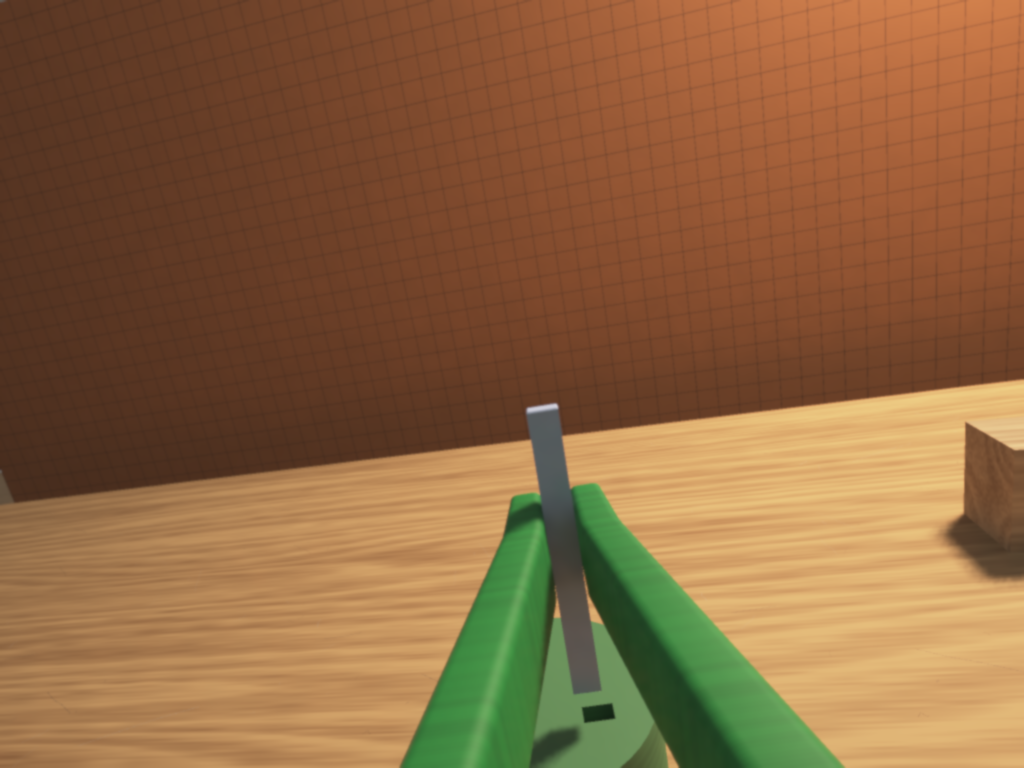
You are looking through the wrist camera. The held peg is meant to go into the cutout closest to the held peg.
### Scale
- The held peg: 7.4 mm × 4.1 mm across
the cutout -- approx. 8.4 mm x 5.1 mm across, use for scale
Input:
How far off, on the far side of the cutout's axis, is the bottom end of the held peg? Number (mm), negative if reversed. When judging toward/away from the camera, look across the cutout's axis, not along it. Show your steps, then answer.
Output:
Leading end at [586, 687], cutout at [598, 712]
Gap along the axis ≈ 9.1 mm
Pushed straight in, it lands at [591, 716]
Its miss has a component of 2.3 px nearer to the camera
Scale that way ≈ 3.16 px/mm
Offset = 2.3 / 3.16 = 0.7 mm
So: -0.7
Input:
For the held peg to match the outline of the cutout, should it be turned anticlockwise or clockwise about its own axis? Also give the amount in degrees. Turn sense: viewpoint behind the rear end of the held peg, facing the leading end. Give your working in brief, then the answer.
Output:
Across its leading end, its midline runs from [572, 689] to [600, 685]
Matched to the cutout, that would run from [572, 689] to [600, 685]
So it's rolled about 0°
So: 0°
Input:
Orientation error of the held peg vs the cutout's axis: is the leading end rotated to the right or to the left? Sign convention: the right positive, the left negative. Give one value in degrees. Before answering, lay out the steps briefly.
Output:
Leading end at [586, 687]
50 mm back along its center line: [558, 512]
If it were straight, that would be at [557, 516]
The difference has a component of 1.8 px to the right
At about 4.12 px/mm, that's 1.8 / 4.12 = 0.4 mm
Its rear end leans asin(0.4 / 50) = 0° that way
So: 0
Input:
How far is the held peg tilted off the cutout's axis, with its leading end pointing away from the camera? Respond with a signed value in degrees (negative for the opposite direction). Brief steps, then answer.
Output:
Leading end at [586, 687]
50 mm back along its center line: [558, 512]
If it were straight, that would be at [557, 516]
The difference has a component of 3.6 px further from the camera
At about 1.96 px/mm, that's 3.6 / 1.96 = 1.8 mm
Its rear end leans asin(1.8 / 50) = 2° that way, so its leading end points nearer to the camera
So: -2
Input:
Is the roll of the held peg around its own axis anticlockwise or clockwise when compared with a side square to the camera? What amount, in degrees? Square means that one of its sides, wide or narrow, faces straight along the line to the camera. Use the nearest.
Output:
0°
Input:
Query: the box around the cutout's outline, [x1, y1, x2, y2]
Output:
[581, 702, 615, 723]
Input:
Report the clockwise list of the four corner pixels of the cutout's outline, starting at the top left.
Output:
[581, 707], [612, 702], [615, 718], [583, 723]
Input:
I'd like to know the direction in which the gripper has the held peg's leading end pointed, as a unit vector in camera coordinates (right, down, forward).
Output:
[0.17, 0.97, 0.20]
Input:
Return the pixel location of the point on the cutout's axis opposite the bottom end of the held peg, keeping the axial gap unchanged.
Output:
[593, 684]
